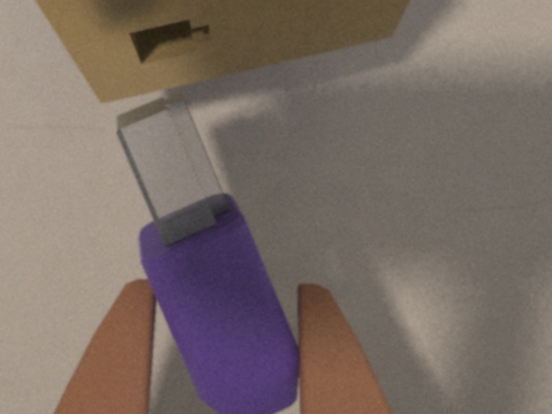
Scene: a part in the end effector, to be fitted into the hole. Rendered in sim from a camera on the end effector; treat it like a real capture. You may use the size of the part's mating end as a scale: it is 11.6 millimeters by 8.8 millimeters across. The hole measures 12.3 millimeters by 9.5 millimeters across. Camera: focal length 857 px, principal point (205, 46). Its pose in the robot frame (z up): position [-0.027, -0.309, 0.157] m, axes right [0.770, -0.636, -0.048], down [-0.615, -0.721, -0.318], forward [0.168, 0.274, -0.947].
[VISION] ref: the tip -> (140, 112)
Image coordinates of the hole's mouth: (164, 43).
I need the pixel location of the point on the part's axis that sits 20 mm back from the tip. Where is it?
(202, 259)
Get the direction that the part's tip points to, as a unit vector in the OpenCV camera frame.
[-0.38, -0.92, -0.10]
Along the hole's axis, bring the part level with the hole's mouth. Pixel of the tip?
(128, 52)
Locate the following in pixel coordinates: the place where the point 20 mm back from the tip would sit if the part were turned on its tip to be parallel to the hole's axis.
(174, 278)
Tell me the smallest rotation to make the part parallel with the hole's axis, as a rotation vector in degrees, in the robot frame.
[-22, 11, -10]
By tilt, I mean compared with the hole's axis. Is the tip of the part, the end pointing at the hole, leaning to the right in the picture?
No
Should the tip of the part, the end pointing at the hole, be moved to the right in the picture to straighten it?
Yes
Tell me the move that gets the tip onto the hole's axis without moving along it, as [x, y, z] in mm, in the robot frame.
[4.1, -2.1, 0.6]
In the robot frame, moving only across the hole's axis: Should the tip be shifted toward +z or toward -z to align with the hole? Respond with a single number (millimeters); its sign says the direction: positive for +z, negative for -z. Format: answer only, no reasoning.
+1
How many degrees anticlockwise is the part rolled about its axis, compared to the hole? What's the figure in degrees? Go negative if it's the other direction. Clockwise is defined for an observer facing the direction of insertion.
-2
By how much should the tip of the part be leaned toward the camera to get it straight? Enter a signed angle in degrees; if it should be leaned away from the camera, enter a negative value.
-24°
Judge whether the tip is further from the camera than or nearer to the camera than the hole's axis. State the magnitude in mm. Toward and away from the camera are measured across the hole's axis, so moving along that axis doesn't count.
1 mm further
